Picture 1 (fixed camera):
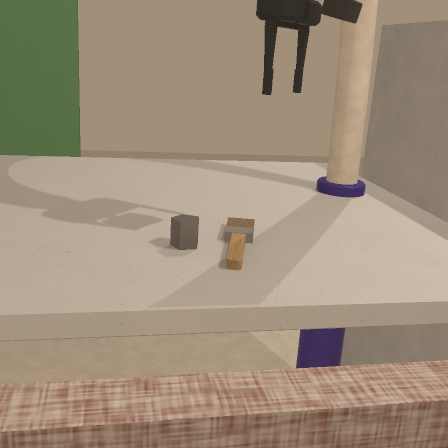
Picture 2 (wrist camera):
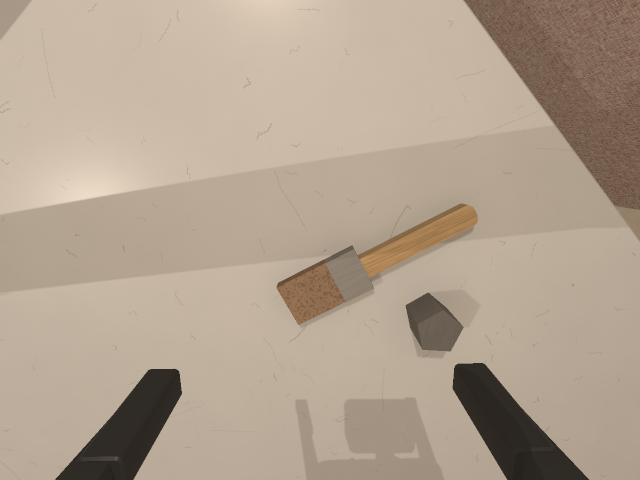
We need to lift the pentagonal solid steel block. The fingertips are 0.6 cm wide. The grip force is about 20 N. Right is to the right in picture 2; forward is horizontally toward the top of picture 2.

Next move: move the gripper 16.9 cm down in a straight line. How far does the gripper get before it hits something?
All the way
